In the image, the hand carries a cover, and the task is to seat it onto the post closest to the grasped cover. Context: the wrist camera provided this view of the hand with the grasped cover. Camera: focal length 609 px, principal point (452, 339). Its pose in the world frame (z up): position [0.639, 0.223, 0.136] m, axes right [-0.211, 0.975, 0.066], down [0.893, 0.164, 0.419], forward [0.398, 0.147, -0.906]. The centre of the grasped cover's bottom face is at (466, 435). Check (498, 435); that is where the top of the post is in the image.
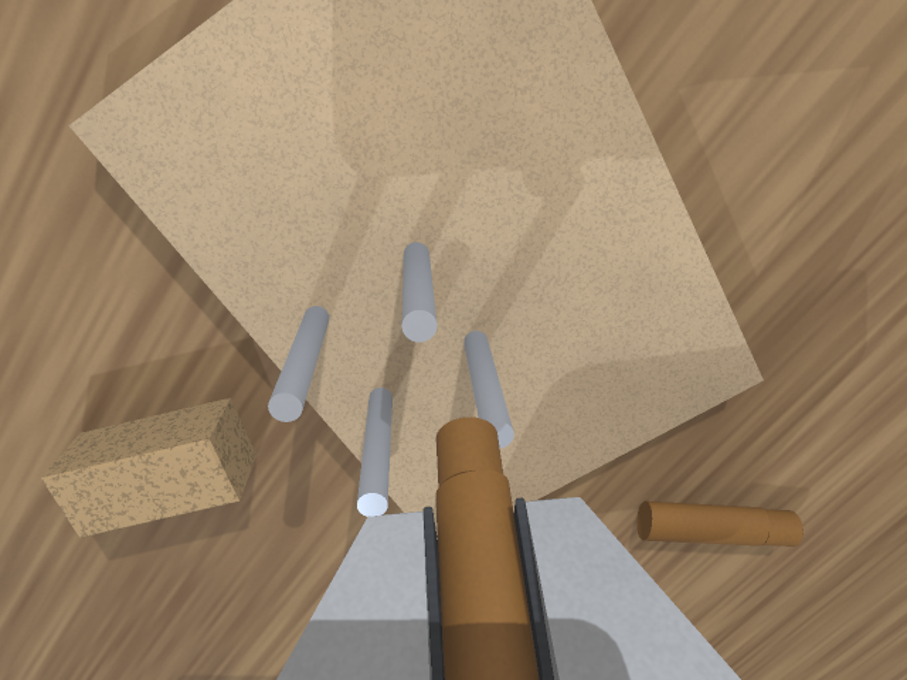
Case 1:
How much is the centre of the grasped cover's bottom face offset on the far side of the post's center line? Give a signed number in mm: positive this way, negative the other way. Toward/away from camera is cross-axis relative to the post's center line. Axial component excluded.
-2
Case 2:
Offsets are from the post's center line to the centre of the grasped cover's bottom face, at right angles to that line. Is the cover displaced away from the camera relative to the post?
No
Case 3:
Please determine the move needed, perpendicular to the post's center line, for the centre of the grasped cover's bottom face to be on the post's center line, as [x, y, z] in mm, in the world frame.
[0.3, 5.7, 0.0]
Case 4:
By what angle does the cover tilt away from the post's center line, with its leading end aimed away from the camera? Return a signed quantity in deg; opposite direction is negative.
-17
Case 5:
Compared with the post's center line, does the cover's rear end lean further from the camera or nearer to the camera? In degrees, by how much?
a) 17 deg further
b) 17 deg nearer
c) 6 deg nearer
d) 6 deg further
a
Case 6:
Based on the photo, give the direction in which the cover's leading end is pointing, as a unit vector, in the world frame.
[-0.30, -0.06, -0.95]
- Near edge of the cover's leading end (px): (461, 416)
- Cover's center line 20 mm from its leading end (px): (477, 549)
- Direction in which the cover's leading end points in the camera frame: [-0.06, -0.67, 0.74]
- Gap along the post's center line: 2 mm
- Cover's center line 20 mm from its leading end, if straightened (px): (479, 519)
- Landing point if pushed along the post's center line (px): (465, 429)
